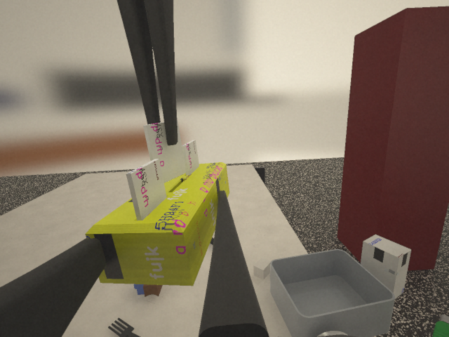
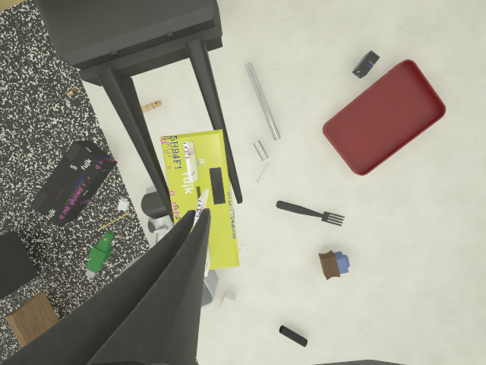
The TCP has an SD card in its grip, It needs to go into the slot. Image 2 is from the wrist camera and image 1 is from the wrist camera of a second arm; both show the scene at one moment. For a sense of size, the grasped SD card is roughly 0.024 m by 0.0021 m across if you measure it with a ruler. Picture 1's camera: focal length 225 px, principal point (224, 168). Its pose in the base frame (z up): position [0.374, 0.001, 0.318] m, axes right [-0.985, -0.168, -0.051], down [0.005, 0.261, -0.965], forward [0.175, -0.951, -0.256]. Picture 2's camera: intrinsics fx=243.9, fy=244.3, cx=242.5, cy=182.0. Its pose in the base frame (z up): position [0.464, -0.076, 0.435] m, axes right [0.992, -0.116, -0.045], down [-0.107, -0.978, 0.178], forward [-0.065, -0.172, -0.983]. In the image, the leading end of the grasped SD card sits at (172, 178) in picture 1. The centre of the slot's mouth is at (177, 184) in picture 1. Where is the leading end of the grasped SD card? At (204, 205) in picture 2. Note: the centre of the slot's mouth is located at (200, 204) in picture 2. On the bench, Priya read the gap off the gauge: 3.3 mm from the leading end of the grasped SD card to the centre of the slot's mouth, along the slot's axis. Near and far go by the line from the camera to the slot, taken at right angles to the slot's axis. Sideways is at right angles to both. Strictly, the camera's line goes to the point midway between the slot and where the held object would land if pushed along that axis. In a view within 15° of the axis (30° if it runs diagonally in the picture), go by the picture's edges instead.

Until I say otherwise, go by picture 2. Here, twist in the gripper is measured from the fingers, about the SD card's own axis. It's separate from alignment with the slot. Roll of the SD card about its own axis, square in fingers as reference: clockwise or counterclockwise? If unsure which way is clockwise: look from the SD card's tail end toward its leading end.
Clockwise
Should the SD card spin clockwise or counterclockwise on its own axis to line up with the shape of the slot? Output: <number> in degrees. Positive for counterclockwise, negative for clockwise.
19
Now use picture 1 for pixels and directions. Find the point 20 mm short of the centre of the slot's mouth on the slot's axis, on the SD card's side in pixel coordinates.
(171, 149)
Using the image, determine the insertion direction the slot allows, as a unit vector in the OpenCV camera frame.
[0.12, 0.96, 0.25]
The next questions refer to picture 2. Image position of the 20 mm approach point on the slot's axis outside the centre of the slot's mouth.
(195, 212)
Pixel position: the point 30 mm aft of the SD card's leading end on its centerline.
(196, 220)
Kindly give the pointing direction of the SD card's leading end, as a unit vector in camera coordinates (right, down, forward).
[-0.02, -0.16, 0.99]
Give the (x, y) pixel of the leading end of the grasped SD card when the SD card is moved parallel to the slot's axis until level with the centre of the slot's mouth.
(204, 204)
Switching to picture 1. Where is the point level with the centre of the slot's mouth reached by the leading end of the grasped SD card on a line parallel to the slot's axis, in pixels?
(173, 184)
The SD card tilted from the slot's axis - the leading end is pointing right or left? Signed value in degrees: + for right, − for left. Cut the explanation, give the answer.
0
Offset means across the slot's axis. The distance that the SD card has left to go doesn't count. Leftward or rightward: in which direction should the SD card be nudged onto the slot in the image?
Rightward
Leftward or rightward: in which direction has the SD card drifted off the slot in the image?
Leftward
